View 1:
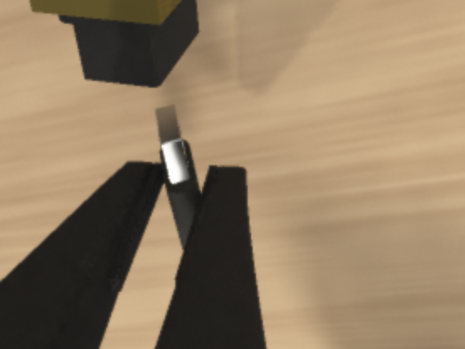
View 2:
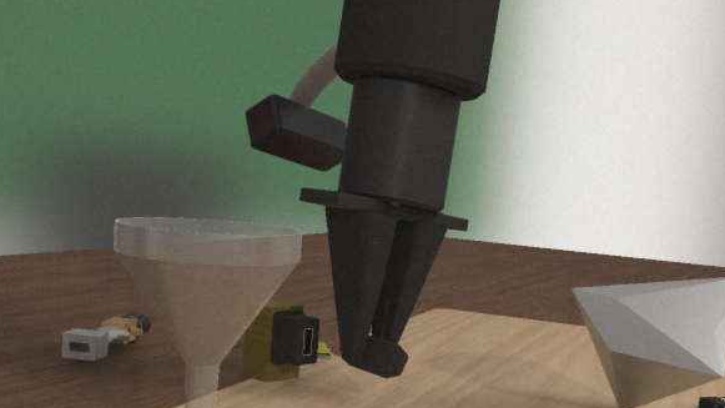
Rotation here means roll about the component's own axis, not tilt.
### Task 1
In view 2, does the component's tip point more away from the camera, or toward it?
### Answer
Away
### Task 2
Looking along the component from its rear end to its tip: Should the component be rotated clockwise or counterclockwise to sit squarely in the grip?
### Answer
Counterclockwise
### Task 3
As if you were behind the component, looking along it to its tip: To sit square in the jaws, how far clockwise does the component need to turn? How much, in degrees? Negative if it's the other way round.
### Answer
-22
